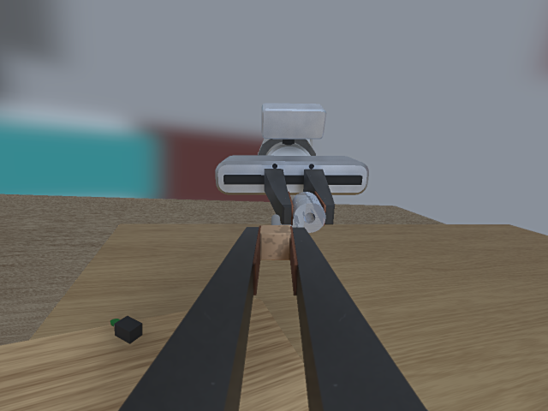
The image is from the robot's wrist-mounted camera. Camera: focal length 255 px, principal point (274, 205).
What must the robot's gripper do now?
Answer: Shift the grasped round peg 17.8 mm to the right and 3.9 mm further from the camera. Then push it straight in.
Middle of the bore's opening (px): (309, 218)
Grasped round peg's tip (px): (275, 218)
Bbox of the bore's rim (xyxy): [304, 212, 315, 223]
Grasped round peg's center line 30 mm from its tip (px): (275, 243)
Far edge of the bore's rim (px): (310, 223)
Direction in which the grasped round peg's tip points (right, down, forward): [0.01, -0.30, 0.95]
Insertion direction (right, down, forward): [0.01, -0.30, 0.95]
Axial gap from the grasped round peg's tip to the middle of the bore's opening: 2.2 mm
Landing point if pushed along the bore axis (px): (275, 216)
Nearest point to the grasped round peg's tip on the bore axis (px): (310, 219)
